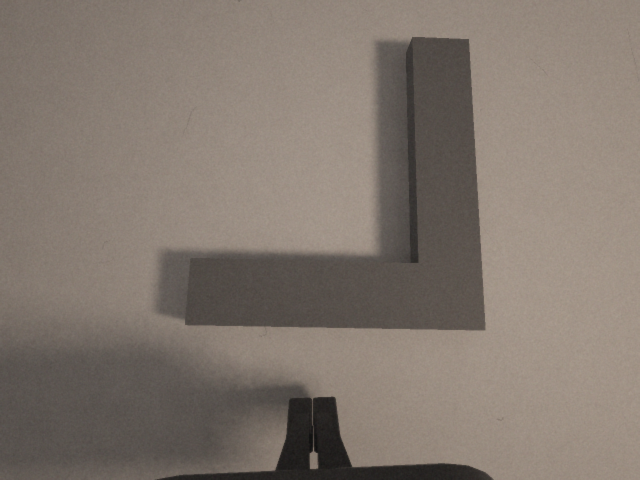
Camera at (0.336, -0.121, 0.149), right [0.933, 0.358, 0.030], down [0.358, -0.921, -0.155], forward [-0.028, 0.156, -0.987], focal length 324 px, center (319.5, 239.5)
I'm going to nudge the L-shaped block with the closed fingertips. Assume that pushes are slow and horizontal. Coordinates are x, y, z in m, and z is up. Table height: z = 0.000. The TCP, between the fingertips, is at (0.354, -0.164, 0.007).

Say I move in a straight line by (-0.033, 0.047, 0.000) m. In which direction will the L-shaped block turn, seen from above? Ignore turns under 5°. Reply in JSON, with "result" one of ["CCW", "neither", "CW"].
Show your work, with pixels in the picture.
The push goes from (312, 405) to (281, 270).
In the picture, it goes mostly up.
The center of mass is at (387, 223).
The push's line passes left of the center of mass.
Pushing up, left of the center of mass, turns it clockwise.
Answer: {"result": "CW"}
